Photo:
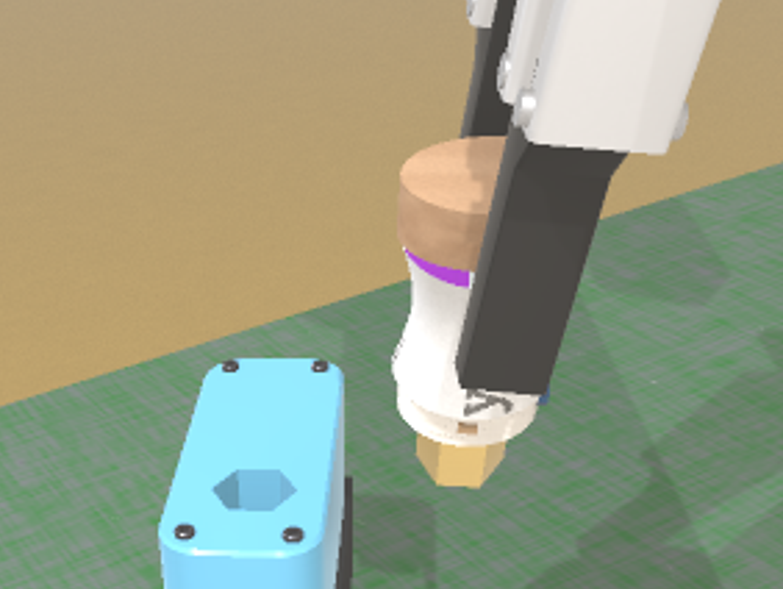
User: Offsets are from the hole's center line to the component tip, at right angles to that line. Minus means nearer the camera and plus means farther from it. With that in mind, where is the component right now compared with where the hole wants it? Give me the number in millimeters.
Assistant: +5.5 mm
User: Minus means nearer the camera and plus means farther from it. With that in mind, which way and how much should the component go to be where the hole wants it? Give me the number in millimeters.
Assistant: -5.5 mm
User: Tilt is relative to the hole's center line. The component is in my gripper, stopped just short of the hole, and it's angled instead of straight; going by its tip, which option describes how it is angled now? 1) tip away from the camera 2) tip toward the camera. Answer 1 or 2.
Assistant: 1
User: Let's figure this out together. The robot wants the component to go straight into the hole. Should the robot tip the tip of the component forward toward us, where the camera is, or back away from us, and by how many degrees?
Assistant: Forward toward us, 19 degrees.
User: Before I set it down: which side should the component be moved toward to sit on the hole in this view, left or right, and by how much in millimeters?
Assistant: Left, 38.8 millimeters
